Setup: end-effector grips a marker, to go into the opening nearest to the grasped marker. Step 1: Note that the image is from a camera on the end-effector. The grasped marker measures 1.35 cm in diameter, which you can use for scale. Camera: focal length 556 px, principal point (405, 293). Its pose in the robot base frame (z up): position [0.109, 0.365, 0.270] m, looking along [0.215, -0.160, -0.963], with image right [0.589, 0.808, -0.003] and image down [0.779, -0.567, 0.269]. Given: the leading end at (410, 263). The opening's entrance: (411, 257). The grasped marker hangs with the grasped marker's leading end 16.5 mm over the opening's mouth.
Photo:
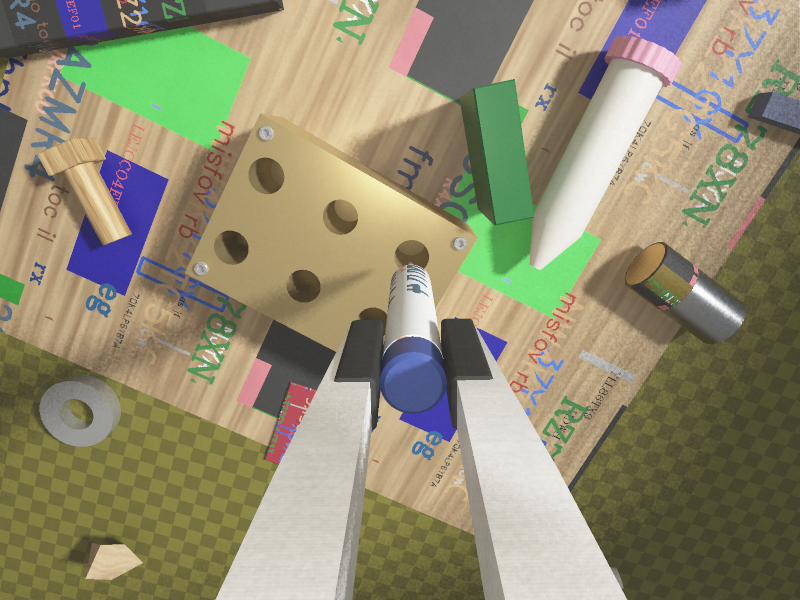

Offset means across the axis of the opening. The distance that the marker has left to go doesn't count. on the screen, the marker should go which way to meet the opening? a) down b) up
a

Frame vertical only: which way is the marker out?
Toward the top
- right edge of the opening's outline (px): (429, 257)
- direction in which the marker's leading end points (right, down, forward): [0.00, -0.27, 0.96]

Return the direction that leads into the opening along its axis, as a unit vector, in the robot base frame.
[0.00, 0.00, -1.00]

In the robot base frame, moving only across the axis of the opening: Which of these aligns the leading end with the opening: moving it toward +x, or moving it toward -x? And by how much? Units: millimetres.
1 mm +x
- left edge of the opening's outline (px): (394, 257)

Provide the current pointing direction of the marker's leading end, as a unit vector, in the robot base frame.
[0.00, 0.00, -1.00]
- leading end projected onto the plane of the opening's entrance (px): (410, 255)
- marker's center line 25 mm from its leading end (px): (410, 279)

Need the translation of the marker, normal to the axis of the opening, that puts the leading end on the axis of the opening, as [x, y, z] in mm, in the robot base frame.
[1.0, 0.2, 0.0]
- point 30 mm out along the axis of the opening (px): (412, 273)
